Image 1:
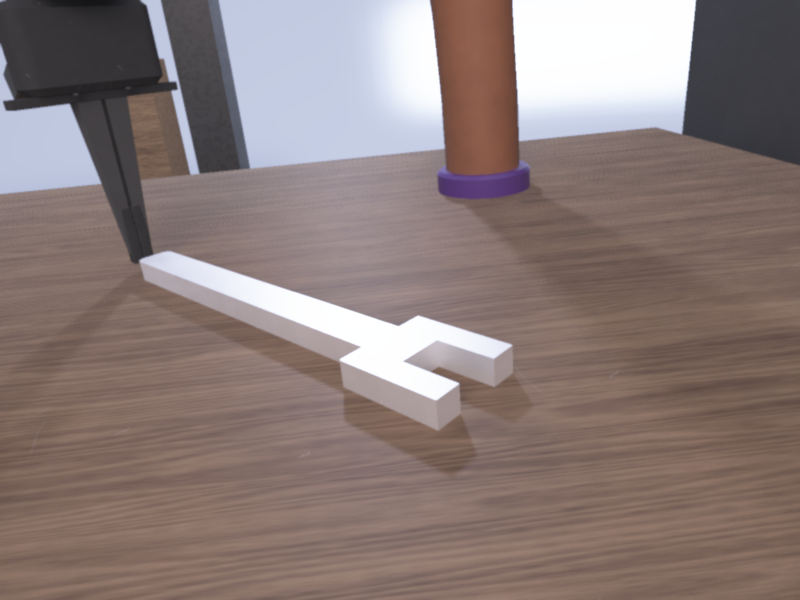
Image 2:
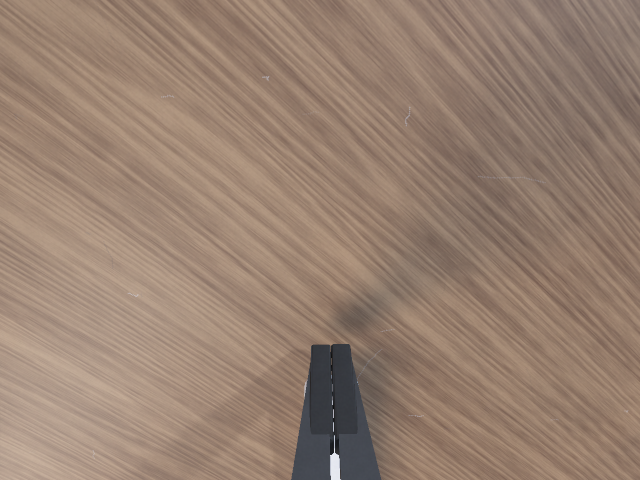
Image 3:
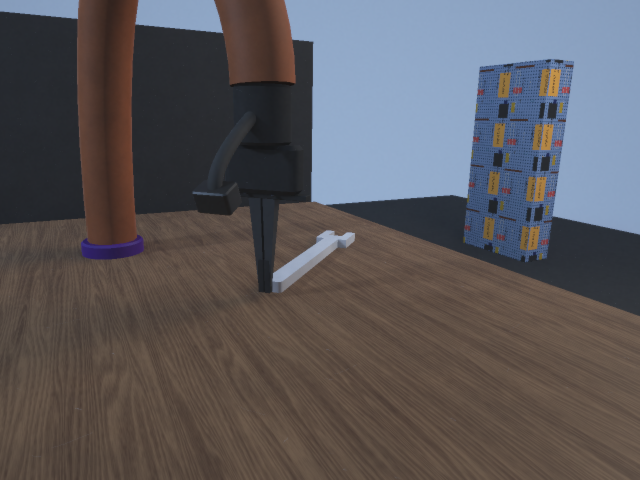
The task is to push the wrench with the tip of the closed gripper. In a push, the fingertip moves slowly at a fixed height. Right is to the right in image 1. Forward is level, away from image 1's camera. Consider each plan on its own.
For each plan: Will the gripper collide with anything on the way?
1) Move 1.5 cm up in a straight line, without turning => No.
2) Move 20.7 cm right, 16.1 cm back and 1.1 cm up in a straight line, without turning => Yes.
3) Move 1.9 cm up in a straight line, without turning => No.
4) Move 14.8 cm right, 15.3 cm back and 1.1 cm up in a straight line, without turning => Yes.
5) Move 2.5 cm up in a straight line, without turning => No.
